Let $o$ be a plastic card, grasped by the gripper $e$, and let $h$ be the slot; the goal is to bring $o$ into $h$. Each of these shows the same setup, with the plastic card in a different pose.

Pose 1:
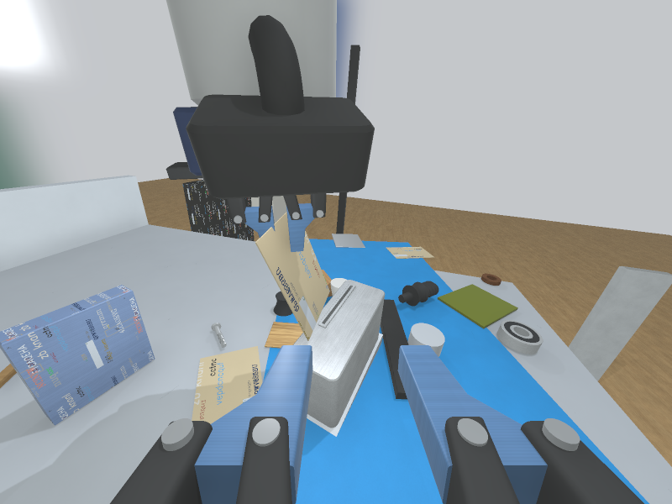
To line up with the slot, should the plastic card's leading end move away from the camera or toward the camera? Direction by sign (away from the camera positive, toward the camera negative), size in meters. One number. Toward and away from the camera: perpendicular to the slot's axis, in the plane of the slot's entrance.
0.0175
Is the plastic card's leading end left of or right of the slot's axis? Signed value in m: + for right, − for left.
-0.0161
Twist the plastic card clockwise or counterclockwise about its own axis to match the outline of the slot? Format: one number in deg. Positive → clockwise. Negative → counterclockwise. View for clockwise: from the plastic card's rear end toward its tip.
12
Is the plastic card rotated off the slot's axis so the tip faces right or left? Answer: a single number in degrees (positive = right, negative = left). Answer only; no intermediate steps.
18
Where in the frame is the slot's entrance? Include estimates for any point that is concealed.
[338, 302]
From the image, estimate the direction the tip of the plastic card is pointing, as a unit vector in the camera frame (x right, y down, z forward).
[0.29, 0.83, 0.48]

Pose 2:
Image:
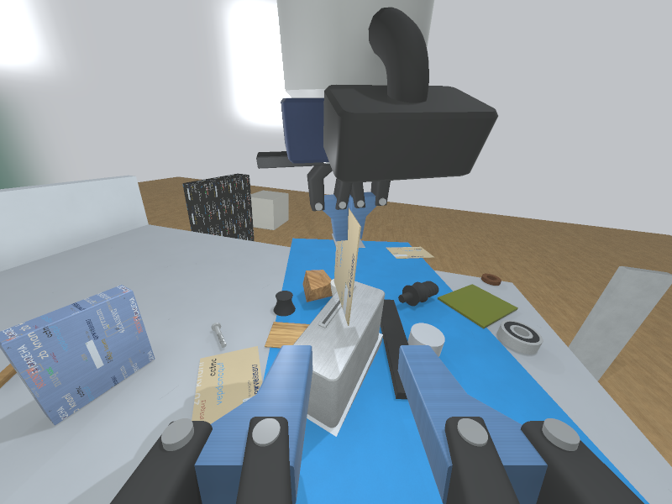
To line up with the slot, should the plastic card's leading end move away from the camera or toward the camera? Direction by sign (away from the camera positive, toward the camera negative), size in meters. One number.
0.0055
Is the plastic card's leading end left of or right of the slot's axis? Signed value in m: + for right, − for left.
0.0015
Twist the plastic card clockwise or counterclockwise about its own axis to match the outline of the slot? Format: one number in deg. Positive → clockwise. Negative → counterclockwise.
40
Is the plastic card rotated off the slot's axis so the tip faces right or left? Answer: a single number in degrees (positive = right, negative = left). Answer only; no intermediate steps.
-2
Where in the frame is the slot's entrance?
[338, 302]
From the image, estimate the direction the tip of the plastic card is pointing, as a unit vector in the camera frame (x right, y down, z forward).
[-0.05, 0.84, 0.54]

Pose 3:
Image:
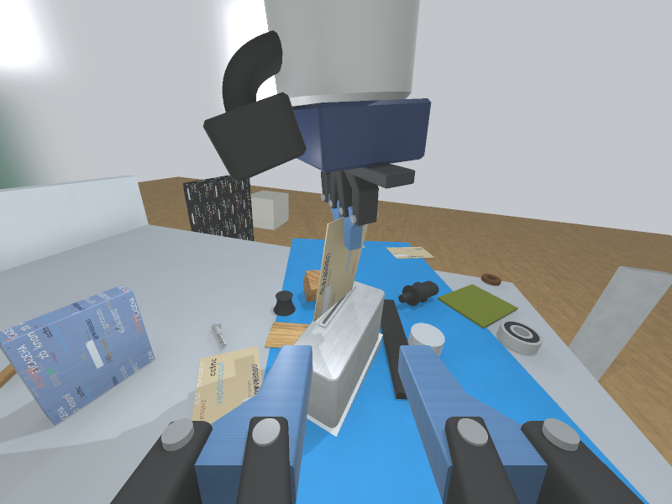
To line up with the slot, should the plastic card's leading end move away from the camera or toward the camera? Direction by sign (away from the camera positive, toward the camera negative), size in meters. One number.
0.0069
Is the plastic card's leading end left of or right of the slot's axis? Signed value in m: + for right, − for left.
-0.0040
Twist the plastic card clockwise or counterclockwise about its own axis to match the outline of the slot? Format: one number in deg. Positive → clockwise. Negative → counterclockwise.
-9
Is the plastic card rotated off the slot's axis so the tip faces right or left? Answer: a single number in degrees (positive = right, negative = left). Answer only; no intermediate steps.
-8
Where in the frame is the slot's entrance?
[338, 302]
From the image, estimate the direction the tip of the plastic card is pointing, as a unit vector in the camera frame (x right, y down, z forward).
[-0.15, 0.83, 0.53]

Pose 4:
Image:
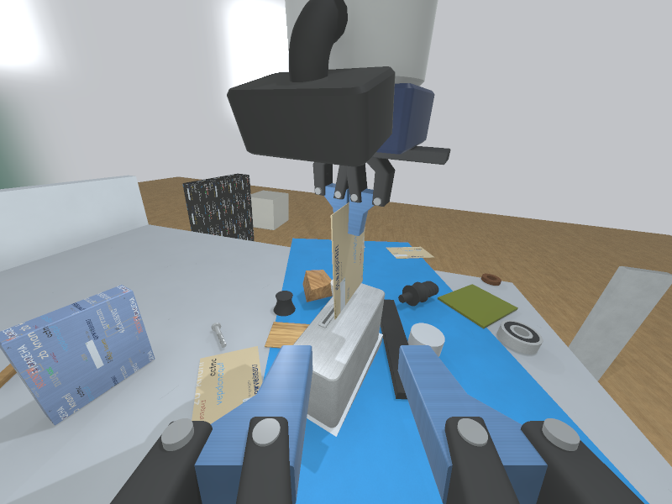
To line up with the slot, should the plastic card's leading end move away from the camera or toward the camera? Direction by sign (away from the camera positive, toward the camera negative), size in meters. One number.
0.0059
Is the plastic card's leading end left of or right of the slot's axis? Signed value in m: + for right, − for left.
0.0095
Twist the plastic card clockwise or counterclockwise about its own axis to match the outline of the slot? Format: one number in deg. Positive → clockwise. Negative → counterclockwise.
0
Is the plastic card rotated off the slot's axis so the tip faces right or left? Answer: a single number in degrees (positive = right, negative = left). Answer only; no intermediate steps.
2
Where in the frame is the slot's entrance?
[338, 302]
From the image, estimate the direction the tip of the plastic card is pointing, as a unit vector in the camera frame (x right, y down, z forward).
[0.02, 0.86, 0.51]
